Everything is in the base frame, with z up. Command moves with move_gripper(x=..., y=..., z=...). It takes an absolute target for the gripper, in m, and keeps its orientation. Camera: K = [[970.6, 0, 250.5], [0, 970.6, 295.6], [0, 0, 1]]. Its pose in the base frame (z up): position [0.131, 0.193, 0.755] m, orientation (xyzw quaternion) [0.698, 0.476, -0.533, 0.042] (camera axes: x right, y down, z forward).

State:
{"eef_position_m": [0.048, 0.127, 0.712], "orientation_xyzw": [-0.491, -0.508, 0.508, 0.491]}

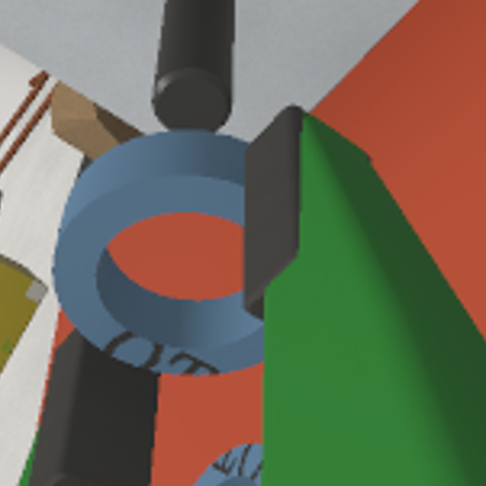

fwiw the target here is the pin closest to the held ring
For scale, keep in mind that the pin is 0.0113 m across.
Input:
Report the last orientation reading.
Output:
[-0.491, -0.508, 0.508, 0.491]

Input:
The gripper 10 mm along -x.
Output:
move_gripper(x=0.038, y=0.127, z=0.712)

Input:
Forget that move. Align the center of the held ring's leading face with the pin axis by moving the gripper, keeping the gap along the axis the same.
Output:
move_gripper(x=0.048, y=0.127, z=0.714)
